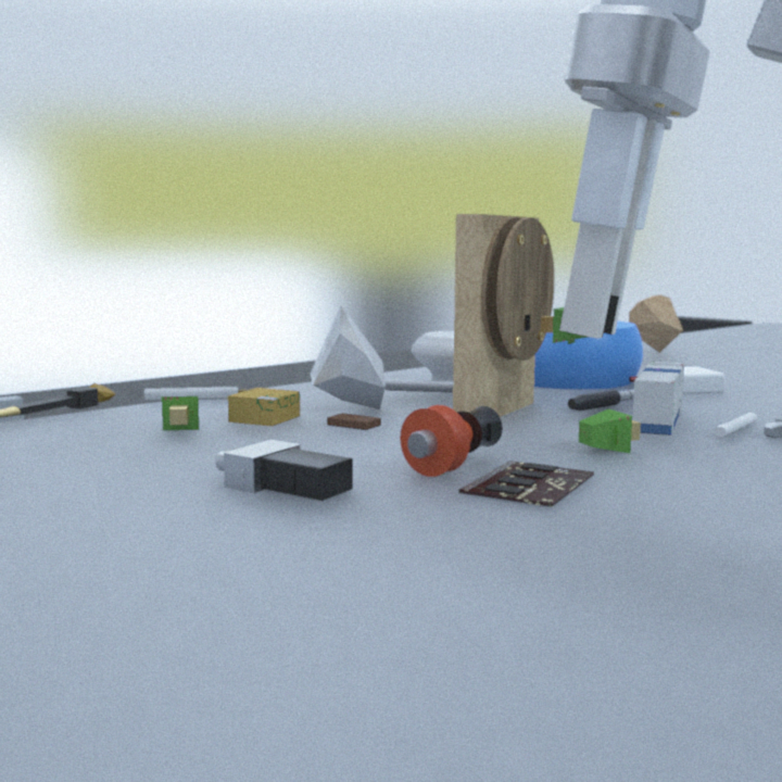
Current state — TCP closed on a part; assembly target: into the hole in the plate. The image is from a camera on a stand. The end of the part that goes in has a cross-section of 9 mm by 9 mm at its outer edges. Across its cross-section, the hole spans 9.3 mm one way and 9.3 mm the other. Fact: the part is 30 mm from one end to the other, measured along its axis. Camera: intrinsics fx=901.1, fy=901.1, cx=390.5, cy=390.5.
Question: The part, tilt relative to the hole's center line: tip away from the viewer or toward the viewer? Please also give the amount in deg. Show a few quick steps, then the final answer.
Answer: If it were straight, the part would be seen about 69° from end-on
It's seen about 70° from end-on
Its rear end leans 70 - 69 = 1° away from the viewer, so its tip points toward the viewer
Final answer: 1 degree toward
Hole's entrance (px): (527, 322)
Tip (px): (543, 324)
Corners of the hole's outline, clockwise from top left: (524, 315), (530, 314), (530, 330), (524, 331)
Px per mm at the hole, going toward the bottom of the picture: 1.7
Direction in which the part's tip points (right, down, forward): [-0.86, -0.08, 0.50]
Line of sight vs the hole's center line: 68 degrees
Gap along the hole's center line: 9.7 mm
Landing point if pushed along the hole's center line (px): (527, 323)
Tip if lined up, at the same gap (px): (542, 323)
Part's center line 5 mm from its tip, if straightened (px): (551, 324)
